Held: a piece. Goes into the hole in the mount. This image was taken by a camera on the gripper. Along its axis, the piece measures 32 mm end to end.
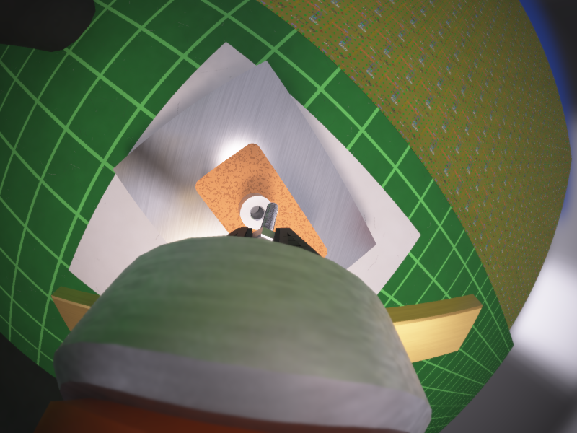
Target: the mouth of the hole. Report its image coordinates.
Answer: (257, 213)

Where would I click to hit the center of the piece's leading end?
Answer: (272, 207)

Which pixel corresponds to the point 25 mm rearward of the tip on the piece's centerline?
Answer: (265, 235)

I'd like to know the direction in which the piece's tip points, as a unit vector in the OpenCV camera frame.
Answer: [0.07, -0.52, 0.85]

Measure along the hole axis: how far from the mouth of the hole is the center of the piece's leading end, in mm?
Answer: Unclear from nearly end-on: roughly 5 to 19 mm. A look from the side would settle it.

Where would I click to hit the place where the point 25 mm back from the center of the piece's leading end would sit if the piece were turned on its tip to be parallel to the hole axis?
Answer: (285, 217)

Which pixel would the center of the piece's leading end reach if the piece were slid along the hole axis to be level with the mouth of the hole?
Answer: (269, 204)

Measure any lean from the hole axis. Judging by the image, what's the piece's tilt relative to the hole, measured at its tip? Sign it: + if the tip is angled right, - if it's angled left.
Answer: 19°

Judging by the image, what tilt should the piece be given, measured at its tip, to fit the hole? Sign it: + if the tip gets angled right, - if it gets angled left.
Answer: -19°

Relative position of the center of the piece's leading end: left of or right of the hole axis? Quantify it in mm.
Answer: Right, 6.9 mm

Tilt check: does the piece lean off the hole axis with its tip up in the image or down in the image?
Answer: Up

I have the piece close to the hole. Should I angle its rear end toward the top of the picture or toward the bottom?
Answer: Top

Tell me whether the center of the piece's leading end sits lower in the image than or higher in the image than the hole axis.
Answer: Higher

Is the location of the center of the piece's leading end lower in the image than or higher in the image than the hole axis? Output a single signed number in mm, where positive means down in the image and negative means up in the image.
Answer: -4.5
